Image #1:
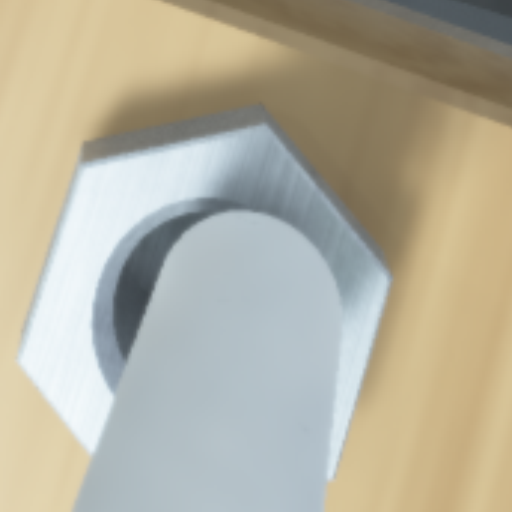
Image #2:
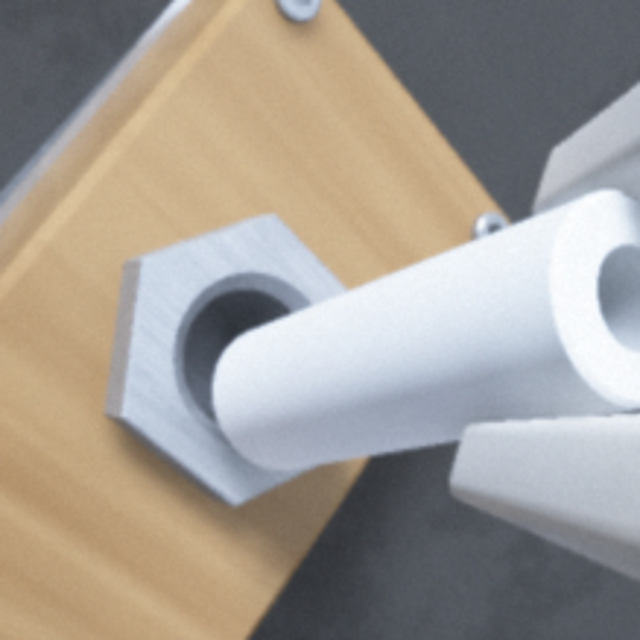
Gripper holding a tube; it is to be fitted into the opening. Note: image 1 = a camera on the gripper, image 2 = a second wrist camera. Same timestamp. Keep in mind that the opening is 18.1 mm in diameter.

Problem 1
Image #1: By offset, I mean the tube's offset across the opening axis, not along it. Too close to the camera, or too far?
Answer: Too close.
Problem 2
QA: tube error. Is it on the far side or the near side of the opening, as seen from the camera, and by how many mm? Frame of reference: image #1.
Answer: Near side, 2.1 mm
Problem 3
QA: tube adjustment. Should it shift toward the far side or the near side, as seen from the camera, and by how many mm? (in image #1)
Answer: Far side, 2.1 mm
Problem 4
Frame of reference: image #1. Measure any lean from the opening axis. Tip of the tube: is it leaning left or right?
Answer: Right.
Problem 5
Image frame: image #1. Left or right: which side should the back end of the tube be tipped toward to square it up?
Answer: Right
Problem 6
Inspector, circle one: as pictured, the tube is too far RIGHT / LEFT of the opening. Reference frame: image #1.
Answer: Right
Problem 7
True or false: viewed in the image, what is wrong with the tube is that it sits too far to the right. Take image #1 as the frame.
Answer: True
